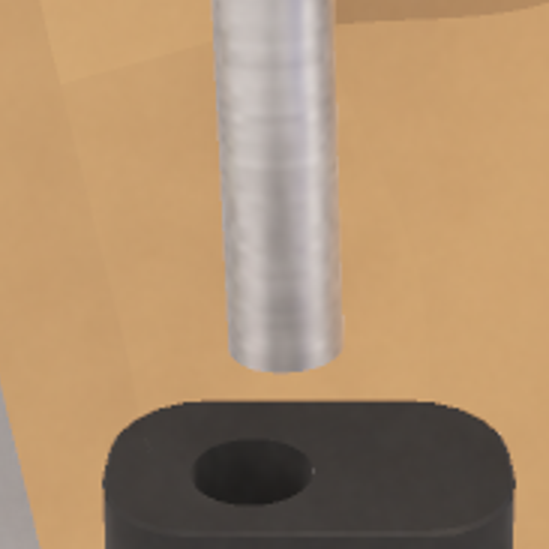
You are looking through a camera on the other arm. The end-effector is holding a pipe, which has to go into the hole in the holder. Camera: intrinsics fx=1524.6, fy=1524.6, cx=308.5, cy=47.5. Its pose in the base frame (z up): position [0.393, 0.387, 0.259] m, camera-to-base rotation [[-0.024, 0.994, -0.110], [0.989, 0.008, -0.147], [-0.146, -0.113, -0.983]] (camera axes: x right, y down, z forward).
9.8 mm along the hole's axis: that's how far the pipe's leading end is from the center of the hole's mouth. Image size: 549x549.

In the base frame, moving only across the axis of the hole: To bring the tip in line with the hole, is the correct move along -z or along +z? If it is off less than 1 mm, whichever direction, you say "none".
+z
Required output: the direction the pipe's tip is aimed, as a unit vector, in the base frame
[0.93, 0.00, -0.37]
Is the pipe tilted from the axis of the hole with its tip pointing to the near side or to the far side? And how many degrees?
1° to the near side
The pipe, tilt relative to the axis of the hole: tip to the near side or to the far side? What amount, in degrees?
1° to the near side
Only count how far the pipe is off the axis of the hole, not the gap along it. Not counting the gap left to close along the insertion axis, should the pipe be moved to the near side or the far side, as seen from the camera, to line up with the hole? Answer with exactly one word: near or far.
near
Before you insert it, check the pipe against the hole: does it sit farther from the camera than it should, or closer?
Farther
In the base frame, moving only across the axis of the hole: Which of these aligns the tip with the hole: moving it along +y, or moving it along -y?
-y
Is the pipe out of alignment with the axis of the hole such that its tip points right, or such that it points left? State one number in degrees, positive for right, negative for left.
+2
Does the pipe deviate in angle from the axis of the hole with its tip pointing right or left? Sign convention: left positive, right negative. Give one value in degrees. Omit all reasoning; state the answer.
-2
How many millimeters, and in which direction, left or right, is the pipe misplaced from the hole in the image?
3 mm, right
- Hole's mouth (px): [251, 471]
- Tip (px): [286, 346]
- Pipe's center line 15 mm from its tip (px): [279, 180]
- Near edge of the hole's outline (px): [251, 505]
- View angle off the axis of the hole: 58°
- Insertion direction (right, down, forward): [0.00, 0.96, 0.28]
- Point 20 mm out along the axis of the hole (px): [249, 253]
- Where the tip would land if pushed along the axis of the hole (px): [286, 447]
